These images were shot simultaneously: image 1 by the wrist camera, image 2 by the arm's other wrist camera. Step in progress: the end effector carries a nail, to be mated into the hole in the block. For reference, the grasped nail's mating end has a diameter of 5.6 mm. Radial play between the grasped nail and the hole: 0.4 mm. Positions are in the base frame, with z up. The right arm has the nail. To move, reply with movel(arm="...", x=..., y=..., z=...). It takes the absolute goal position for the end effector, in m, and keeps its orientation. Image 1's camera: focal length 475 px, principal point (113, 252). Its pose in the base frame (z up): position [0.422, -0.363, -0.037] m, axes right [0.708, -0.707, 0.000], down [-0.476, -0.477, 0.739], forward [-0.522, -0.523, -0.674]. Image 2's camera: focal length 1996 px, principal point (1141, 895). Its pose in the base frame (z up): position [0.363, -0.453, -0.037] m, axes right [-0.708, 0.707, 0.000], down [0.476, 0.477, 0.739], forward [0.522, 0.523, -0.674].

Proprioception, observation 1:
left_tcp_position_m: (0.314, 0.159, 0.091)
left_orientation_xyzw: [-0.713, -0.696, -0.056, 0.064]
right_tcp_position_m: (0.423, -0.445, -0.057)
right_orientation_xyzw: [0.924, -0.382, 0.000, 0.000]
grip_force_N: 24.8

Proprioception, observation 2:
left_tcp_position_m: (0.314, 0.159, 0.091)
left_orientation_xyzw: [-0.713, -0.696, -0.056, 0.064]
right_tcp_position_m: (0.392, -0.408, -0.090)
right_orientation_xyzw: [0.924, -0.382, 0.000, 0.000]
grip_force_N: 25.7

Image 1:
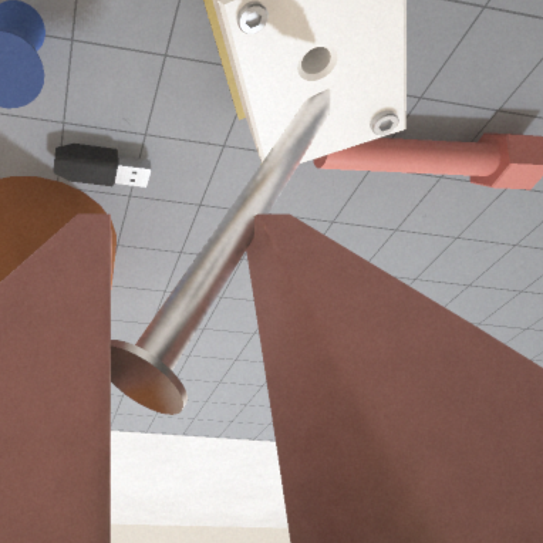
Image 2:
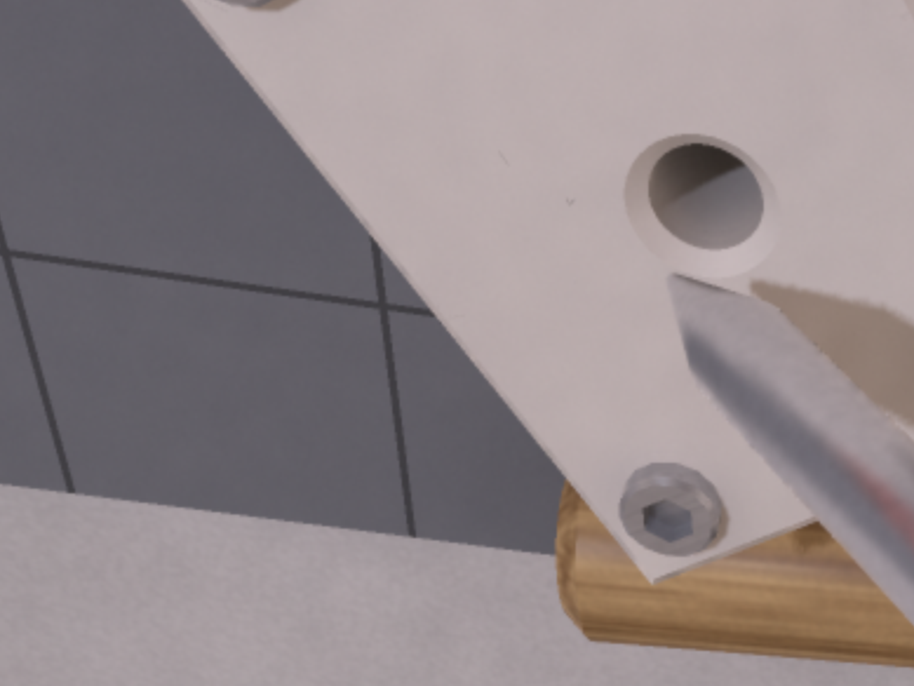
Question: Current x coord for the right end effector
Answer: 0.392

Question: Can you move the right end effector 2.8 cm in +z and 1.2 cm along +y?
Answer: movel(arm="right", x=0.392, y=-0.396, z=-0.062)

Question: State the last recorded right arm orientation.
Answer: [0.924, -0.382, 0.000, 0.000]
